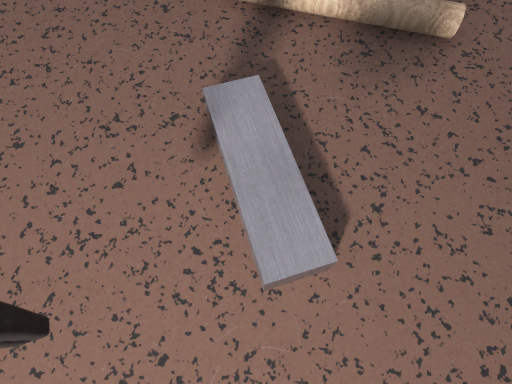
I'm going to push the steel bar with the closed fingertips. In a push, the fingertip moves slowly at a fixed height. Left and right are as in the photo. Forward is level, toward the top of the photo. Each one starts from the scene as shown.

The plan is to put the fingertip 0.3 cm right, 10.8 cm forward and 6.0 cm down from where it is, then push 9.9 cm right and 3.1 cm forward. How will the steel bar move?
It slides, and turns clockwise by about 45° (seen from above).

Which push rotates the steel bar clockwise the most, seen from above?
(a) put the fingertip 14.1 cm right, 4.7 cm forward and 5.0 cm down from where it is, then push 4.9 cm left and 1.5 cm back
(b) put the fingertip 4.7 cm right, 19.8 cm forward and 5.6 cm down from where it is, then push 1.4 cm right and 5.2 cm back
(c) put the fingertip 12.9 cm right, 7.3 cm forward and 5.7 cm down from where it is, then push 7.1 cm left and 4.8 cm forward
(a)

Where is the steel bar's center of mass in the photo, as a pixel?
(260, 171)

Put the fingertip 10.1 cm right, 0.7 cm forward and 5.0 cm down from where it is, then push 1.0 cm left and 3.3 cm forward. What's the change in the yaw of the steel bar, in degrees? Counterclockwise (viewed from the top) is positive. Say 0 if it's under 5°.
0

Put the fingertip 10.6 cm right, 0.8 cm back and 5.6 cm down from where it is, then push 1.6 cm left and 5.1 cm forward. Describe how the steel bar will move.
It slides along with almost no turn.

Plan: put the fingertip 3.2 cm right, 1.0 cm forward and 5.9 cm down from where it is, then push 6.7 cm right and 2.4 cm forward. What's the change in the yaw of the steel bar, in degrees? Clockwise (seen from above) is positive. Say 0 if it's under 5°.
-20

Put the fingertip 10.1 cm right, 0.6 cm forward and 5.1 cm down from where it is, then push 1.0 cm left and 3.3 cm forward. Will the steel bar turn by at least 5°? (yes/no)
no

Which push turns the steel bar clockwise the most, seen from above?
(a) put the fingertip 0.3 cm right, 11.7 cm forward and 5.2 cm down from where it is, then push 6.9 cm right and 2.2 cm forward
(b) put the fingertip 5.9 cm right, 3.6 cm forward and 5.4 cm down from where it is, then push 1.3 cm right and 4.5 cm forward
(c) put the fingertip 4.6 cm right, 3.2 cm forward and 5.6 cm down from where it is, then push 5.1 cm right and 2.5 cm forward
(a)

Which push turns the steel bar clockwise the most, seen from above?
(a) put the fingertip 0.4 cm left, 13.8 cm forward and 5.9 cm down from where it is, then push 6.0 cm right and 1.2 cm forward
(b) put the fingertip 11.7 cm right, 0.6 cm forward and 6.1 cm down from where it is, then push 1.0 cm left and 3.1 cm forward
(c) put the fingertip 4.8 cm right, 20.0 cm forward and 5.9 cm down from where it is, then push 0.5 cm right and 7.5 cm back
(a)

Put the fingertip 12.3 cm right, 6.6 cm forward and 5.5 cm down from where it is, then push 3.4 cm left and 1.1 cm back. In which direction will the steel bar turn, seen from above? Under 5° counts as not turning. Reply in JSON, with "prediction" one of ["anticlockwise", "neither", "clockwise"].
{"prediction": "clockwise"}

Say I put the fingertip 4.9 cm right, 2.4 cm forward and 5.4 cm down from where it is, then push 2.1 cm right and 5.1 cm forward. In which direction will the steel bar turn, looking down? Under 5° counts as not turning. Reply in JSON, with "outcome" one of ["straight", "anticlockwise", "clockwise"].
{"outcome": "anticlockwise"}
